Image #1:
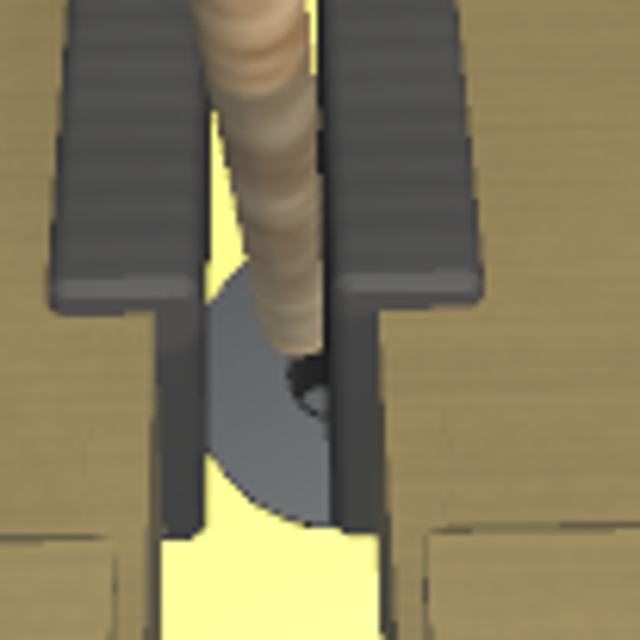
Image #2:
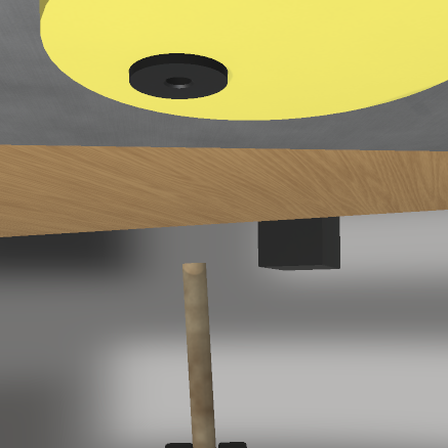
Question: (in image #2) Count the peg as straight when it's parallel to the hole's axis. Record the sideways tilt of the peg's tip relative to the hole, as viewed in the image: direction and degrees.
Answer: Left, 2.4°

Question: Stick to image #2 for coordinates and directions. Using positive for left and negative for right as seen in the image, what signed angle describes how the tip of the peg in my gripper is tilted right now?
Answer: 2.4°

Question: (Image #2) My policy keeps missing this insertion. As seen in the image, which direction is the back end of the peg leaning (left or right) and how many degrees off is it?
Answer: Right, 2.4 degrees

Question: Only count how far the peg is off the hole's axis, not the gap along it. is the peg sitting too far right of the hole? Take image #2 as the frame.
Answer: yes

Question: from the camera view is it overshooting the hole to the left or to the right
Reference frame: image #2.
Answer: to the right

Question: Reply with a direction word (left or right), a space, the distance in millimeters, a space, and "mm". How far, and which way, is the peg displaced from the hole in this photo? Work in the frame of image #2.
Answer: right 2.6 mm

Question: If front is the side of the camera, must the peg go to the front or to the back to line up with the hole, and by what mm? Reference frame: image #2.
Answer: To the back, 2.9 mm.

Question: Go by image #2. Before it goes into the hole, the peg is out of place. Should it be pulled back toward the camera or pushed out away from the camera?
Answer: Pushed out
